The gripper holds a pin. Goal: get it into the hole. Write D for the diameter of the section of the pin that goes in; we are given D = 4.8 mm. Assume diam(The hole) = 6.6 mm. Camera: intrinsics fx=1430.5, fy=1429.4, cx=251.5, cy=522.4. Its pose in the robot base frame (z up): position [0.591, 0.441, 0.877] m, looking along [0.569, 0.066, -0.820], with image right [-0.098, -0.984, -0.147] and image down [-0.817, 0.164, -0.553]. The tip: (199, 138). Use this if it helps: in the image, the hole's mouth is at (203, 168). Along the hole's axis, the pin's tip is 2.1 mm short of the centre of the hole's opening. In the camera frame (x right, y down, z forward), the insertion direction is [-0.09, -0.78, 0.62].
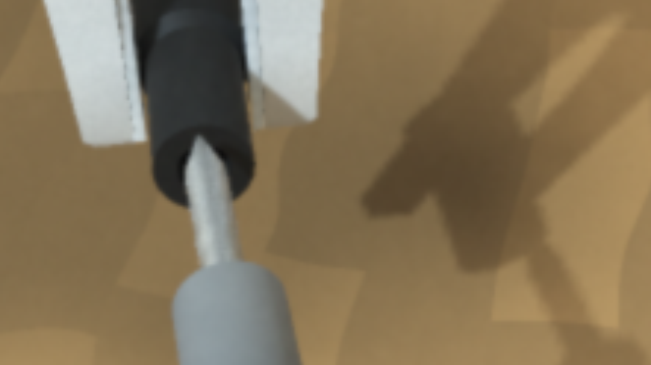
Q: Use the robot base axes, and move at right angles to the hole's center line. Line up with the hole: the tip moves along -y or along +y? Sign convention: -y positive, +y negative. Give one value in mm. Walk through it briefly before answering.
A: Move right ≈ 0.2 mm, along [-0.01, -1.00, -0.09]
Move to the far side ≈ 6.0 mm, along [-0.06, 0.09, -0.99]
y: 0.2 × -1.0 + 6.0 × 0.09 = 0.3 mm
So: -0.3
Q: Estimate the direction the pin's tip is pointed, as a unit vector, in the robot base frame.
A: [0.99, 0.05, -0.10]
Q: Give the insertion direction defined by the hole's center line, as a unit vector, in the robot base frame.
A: [1.00, 0.00, -0.06]
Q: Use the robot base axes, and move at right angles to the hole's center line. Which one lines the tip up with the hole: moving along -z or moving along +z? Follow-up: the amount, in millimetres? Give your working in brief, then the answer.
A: Move right ≈ 0.2 mm, along [-0.01, -1.00, -0.09]
Move to the far side ≈ 6.0 mm, along [-0.06, 0.09, -0.99]
z: 0.2 × -0.09 + 6.0 × -0.99 = -6.0 mm
So: -z, 6.0 mm
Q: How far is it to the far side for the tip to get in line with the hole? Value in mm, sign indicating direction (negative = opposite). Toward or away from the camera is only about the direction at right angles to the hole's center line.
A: 6.0
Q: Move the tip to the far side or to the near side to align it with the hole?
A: far side
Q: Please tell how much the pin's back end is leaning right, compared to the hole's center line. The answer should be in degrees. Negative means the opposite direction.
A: 2
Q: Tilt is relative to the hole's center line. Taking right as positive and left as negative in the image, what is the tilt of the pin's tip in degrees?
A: -2°
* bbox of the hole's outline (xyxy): [176, 146, 231, 190]
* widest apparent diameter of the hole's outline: 55 px
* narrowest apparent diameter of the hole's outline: 44 px
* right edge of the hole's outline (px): (231, 165)
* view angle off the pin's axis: 35°
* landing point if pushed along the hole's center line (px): (198, 127)
